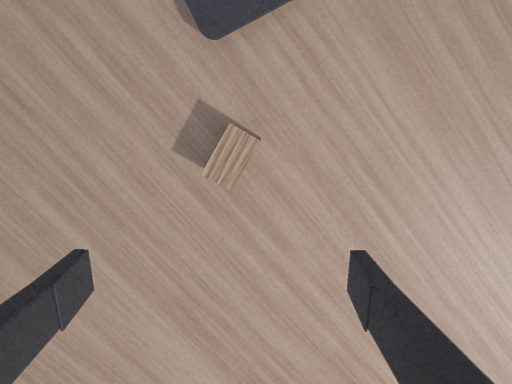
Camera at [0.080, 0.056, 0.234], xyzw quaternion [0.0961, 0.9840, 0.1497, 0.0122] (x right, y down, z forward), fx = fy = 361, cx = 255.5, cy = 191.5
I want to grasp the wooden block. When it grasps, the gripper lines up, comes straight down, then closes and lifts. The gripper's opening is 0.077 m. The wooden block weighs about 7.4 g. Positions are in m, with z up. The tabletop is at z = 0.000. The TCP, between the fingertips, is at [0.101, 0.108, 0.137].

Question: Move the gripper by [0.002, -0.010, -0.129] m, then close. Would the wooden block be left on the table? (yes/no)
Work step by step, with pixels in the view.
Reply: Open fingertips: [170, 153] and [292, 154]
Their height above the table: 0.009 m
Way in: clear.
The fingers overlap it by 0.006 m from their tips.
Width at the pads: 0.032 m
Once gripped, the pads press on it head-on.
Weight: about 7.4 g
Center of mass: [231, 155], 0.002 m horizontally from the middle of where it's gripped
The pads can hold that.
Answer: no
